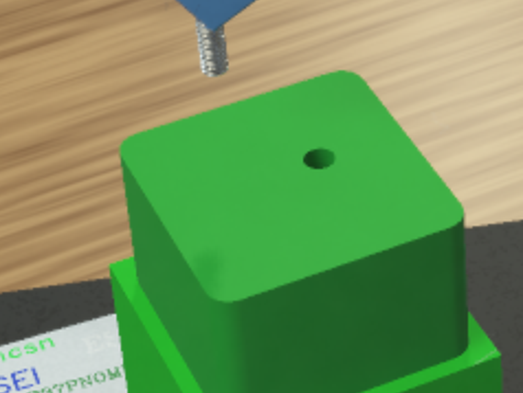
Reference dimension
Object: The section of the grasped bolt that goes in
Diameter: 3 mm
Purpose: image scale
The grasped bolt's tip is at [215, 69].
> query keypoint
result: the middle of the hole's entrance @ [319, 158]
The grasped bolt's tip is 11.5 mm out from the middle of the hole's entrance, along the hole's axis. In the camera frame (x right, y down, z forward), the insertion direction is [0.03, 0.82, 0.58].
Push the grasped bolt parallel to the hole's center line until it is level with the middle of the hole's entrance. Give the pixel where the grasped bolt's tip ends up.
[224, 152]
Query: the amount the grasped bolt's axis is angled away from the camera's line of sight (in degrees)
54
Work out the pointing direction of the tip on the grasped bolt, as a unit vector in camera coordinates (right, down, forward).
[0.04, 0.82, 0.57]
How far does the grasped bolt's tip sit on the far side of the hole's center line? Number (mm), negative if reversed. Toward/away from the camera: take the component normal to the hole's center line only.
2.7
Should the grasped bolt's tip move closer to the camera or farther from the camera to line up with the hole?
Closer
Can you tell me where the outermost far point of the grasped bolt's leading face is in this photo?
[214, 61]
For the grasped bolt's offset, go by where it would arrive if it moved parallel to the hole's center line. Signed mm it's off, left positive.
10.3 mm
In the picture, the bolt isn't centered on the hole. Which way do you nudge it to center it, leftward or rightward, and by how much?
Rightward, 10.3 mm
